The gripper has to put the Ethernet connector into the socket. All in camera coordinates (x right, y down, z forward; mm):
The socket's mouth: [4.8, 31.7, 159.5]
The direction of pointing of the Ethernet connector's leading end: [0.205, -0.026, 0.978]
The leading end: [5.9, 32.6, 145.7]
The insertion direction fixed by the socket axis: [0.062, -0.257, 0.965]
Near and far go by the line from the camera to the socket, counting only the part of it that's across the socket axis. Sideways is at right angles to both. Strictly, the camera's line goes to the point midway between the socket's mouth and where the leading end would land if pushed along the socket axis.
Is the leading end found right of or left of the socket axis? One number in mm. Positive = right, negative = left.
1.8

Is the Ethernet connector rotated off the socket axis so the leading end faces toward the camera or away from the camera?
away

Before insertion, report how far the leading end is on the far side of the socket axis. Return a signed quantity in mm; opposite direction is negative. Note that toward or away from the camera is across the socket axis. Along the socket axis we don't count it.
-2.7

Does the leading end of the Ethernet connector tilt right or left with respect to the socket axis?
right
